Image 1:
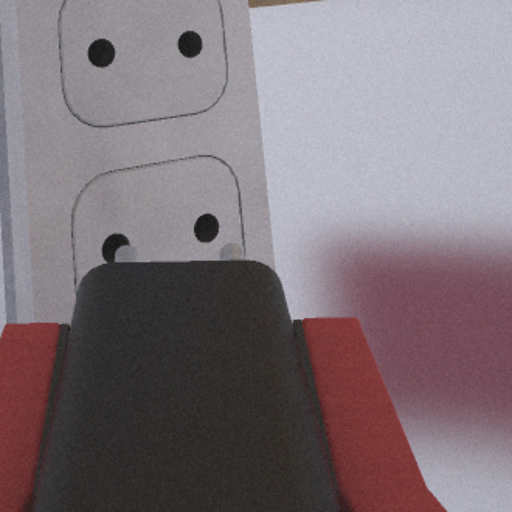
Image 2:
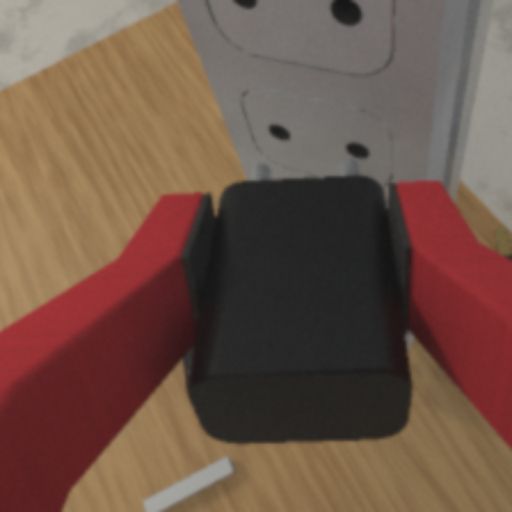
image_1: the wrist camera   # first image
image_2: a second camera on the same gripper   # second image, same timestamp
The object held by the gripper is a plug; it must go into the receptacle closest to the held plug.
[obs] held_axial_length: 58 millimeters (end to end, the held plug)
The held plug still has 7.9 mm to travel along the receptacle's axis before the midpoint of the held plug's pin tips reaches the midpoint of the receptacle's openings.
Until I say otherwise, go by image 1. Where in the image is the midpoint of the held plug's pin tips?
x=179, y=253
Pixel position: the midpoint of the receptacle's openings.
x=162, y=238
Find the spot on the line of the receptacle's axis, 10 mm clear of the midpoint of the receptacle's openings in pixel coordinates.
x=183, y=253
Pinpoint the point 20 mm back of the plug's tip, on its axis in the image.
x=181, y=337
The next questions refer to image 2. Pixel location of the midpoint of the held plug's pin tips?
x=304, y=167
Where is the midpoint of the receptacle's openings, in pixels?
x=317, y=141
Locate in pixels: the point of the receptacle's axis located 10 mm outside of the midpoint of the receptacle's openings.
x=301, y=176
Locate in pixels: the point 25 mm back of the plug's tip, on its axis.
x=303, y=249
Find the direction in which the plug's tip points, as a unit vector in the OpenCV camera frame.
[0.00, -0.72, 0.70]
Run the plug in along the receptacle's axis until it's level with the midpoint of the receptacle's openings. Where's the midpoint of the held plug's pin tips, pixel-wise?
x=317, y=139
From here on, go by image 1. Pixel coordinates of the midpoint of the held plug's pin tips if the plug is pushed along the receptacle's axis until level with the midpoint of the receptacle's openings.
x=163, y=241
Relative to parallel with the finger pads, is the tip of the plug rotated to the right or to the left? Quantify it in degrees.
0.0°
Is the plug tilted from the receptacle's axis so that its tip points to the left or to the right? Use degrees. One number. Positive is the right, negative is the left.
+21.0
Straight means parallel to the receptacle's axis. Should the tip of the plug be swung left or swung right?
It should be swung left.
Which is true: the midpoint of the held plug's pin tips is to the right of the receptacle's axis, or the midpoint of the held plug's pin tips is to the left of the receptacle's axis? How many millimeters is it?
0.1 mm right
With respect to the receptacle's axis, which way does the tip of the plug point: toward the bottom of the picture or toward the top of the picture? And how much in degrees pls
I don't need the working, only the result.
18.2° up
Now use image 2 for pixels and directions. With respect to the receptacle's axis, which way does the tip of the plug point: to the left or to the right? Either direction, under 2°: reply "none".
Left
